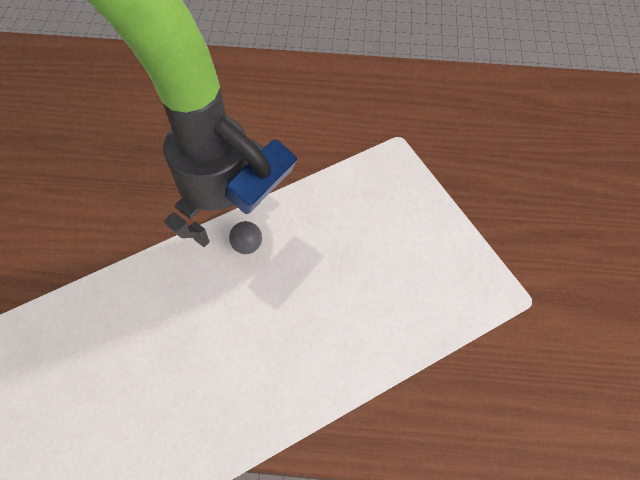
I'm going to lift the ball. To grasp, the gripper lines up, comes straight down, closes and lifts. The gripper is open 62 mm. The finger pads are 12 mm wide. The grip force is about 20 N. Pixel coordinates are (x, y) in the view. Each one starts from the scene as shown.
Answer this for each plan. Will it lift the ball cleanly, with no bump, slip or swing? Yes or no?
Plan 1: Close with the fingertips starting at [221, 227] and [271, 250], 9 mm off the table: Yes
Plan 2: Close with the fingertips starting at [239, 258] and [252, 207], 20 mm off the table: Yes
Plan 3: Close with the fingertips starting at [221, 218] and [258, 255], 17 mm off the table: Yes
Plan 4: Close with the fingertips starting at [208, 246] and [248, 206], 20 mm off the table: No
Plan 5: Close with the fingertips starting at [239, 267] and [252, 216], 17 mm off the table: Yes
